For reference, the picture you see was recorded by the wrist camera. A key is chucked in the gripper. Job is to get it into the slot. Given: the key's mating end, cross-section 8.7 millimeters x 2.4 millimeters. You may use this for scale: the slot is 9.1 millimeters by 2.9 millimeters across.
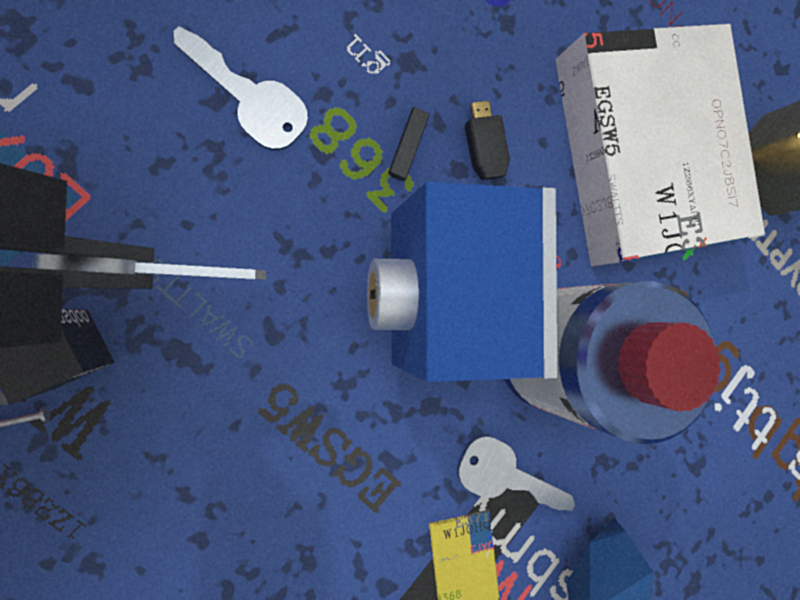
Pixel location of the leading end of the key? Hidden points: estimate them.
(265, 275)
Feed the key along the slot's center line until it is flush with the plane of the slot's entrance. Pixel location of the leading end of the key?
(375, 276)
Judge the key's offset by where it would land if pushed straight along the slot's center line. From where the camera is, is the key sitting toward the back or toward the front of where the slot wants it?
front
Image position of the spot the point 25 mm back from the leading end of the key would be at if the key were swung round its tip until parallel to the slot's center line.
(169, 273)
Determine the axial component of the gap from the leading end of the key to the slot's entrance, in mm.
31.3
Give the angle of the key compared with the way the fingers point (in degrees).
63
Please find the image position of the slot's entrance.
(372, 294)
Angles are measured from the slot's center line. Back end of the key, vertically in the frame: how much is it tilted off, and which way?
3°, up
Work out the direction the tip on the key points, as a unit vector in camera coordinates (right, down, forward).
[0.95, 0.05, 0.30]
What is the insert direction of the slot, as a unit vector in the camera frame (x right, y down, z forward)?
[0.97, 0.00, 0.24]
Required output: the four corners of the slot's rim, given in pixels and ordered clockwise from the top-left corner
(370, 290), (375, 289), (375, 298), (370, 299)
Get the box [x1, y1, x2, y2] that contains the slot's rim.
[370, 289, 375, 299]
